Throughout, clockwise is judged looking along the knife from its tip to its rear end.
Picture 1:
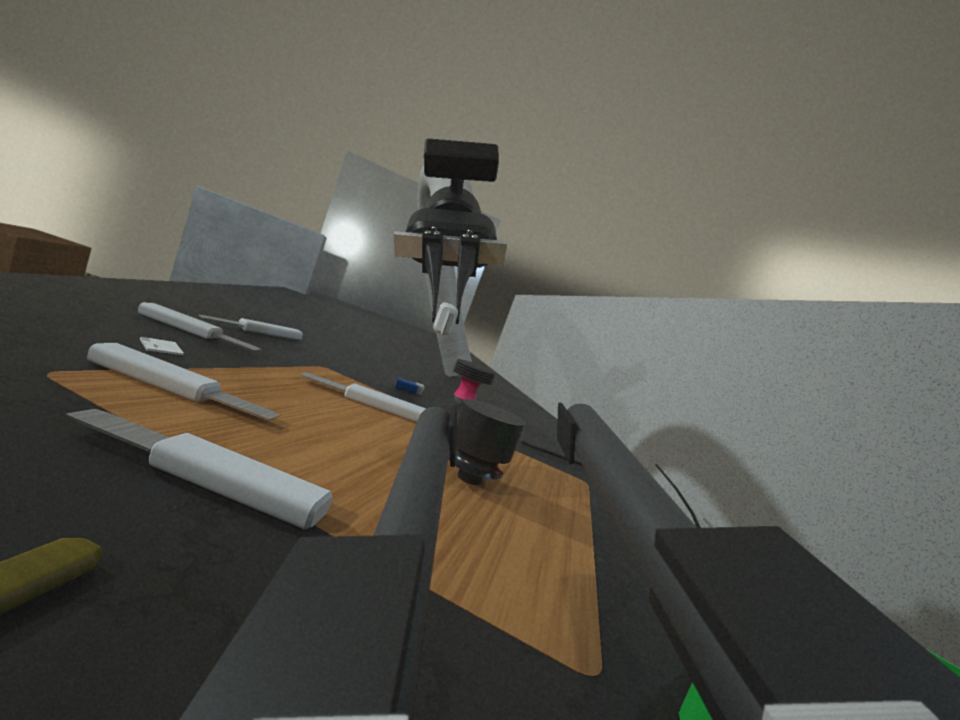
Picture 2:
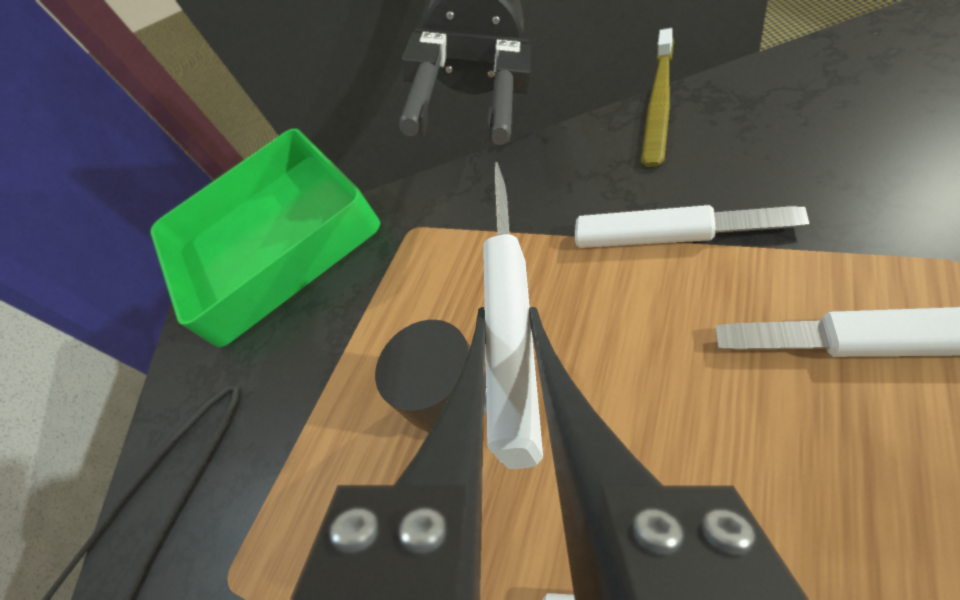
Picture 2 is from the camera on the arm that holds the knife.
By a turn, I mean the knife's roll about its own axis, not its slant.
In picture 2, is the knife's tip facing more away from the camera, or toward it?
away
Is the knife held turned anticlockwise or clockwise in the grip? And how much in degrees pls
16° clockwise
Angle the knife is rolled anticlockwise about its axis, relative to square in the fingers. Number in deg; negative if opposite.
-16
